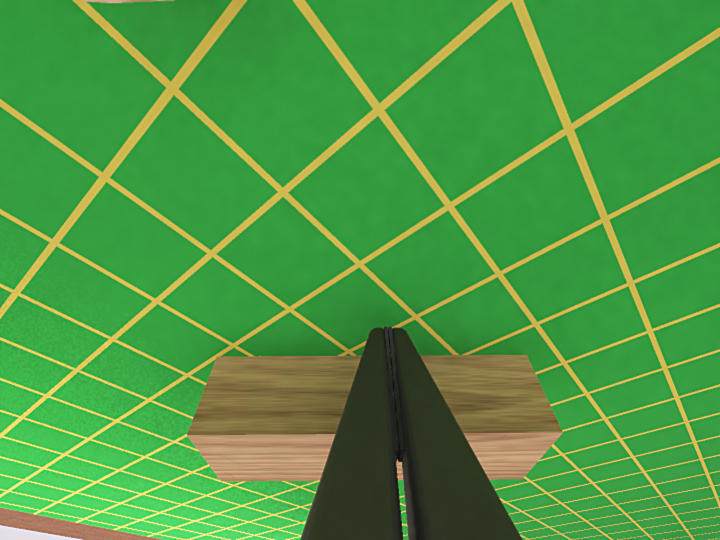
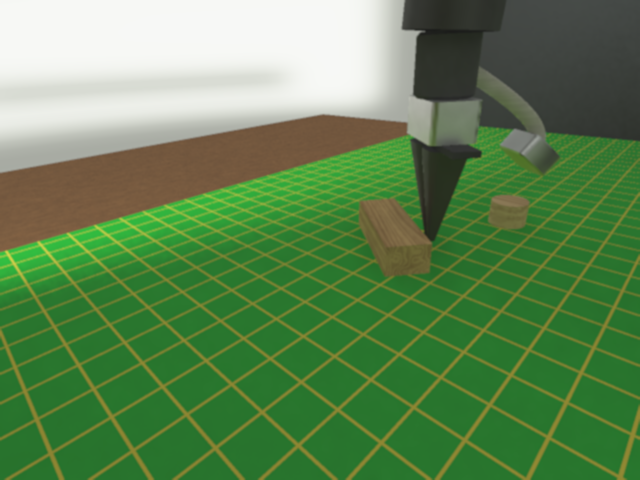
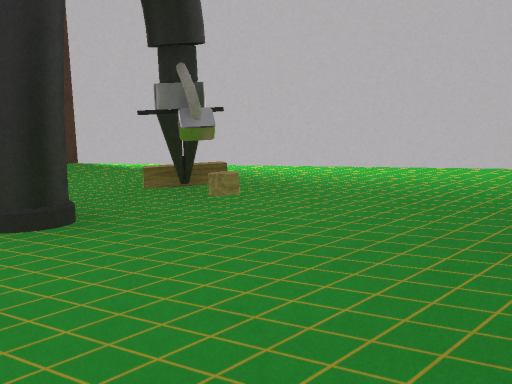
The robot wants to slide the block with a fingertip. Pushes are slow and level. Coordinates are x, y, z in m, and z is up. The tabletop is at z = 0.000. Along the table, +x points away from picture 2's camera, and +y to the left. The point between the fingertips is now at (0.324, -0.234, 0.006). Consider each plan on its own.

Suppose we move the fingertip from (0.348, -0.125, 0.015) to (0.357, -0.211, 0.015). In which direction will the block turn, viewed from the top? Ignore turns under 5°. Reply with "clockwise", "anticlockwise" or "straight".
clockwise

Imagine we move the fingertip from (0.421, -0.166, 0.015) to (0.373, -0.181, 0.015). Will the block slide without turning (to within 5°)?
Yes

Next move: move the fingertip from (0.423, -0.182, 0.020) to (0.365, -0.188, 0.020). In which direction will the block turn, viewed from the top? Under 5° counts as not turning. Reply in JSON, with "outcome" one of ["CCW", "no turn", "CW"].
{"outcome": "no turn"}
